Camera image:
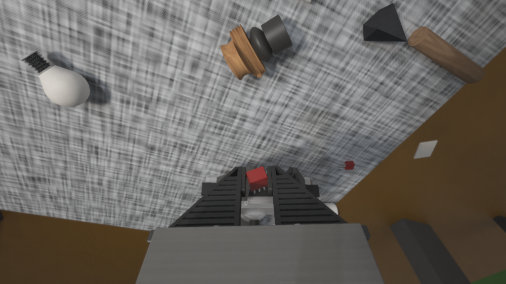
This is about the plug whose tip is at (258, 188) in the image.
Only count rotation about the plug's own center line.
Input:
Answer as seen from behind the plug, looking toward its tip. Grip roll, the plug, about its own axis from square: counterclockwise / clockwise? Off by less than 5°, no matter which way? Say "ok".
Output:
Counterclockwise
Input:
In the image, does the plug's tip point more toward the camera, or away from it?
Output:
Away
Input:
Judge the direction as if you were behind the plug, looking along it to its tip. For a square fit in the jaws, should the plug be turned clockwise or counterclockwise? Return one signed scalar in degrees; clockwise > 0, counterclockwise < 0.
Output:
18
